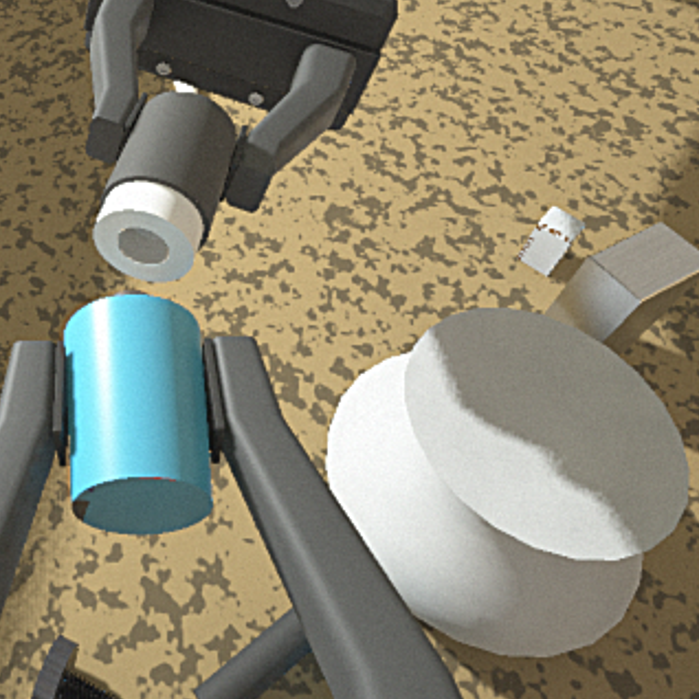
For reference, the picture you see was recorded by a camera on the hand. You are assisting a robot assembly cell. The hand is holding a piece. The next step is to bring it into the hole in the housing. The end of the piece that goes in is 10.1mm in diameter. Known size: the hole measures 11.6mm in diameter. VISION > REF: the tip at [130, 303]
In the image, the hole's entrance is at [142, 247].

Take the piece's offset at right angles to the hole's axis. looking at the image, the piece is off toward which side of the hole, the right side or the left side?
the right side
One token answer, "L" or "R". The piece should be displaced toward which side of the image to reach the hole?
L
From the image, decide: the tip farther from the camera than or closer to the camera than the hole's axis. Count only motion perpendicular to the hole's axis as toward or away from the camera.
farther
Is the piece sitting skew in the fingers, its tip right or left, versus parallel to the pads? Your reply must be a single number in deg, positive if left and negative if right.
0
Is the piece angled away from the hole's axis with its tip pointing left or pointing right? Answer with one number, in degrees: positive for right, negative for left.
-19
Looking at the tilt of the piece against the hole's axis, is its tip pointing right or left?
left
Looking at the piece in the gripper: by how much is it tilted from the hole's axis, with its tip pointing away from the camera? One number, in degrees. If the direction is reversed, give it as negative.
+4
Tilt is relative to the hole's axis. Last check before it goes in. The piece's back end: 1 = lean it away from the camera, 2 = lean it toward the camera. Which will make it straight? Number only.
1
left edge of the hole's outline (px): [118, 237]
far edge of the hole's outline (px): [136, 262]
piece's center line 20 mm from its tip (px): [135, 391]
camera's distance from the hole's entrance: 15.4 cm
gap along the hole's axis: 12.9 mm
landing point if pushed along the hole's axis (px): [147, 258]
